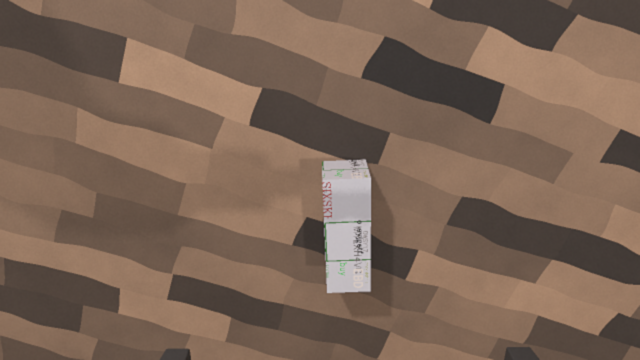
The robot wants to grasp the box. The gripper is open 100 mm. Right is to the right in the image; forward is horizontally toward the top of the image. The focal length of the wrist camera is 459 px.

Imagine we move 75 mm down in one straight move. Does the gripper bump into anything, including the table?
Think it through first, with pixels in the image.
Path of the gripper's tip: [348, 359] to [337, 239]
Height above the table: 123 mm to 48 mm
Nothing is in the way.
Answer: No
